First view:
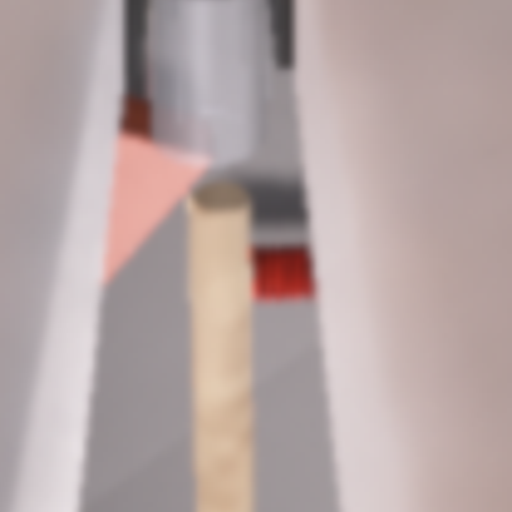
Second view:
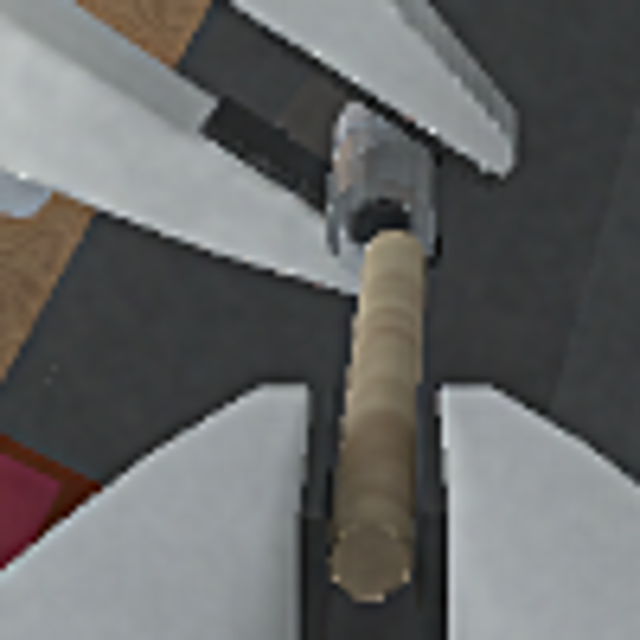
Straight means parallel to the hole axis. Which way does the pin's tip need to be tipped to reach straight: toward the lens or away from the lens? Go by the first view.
Toward the lens, by 2°.
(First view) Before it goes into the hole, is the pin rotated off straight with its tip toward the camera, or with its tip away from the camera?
It's rotated with its tip away from the camera.
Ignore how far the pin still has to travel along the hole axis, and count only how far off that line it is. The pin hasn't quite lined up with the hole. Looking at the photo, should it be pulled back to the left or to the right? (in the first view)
It should be pulled back to the left.
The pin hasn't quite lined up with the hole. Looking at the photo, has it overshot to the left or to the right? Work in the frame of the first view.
It has overshot to the right.
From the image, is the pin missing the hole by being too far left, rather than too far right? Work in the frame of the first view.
No
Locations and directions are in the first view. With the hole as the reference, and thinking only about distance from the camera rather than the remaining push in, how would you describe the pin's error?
Further from the camera than the target
